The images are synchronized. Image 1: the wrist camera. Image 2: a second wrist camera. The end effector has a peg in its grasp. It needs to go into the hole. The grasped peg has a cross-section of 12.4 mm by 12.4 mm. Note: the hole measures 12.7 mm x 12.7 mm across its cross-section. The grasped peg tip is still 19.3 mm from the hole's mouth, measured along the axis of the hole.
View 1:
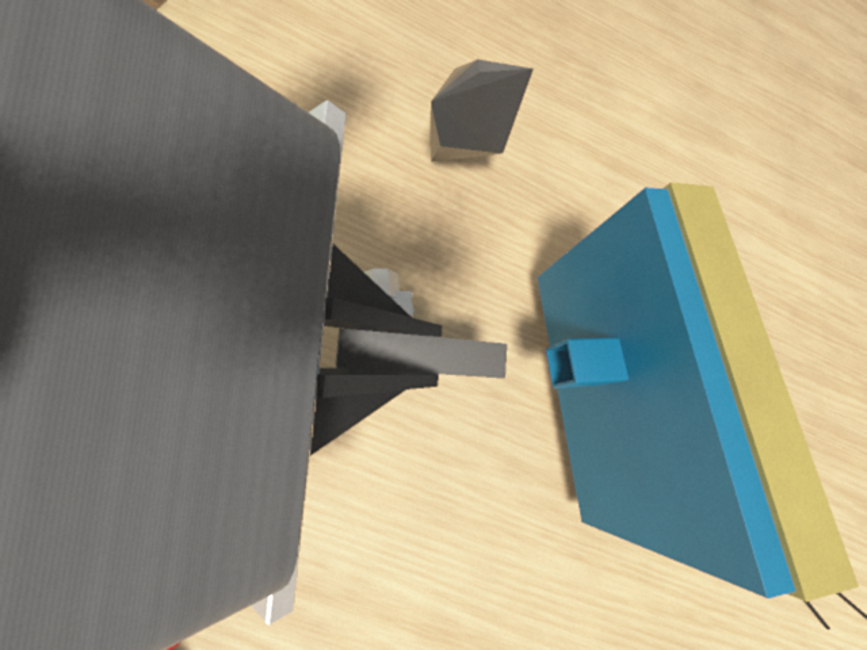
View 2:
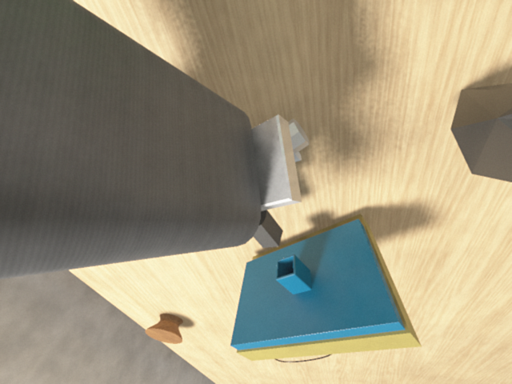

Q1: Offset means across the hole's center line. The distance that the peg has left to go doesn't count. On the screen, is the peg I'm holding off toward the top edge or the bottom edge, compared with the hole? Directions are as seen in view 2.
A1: top
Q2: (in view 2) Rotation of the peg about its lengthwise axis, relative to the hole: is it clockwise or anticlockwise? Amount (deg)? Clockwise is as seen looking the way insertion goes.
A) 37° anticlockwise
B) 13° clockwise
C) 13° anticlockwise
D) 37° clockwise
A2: B
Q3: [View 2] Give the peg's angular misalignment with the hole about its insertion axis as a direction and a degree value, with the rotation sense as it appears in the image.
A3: clockwise 13 deg
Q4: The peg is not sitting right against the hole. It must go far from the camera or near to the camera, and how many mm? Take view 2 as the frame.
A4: Near to the camera, by 3.6 mm.
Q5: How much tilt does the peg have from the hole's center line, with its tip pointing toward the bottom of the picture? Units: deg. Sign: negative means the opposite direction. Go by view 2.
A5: 5
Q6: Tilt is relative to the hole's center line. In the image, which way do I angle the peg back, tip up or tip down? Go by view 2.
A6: Tip up
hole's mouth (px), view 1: [559, 364]
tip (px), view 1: [500, 360]
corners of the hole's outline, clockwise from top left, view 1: [547, 351], [566, 343], [573, 379], [553, 384]
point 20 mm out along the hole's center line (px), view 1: [508, 367]
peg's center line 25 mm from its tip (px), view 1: [434, 355]
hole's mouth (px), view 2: [285, 266]
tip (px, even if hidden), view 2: [273, 239]
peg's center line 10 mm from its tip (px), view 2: [265, 230]
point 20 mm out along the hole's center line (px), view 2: [267, 250]
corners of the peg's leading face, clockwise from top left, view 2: [268, 233], [282, 231], [278, 246], [264, 247]
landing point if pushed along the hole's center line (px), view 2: [289, 255]
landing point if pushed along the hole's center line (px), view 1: [546, 358]
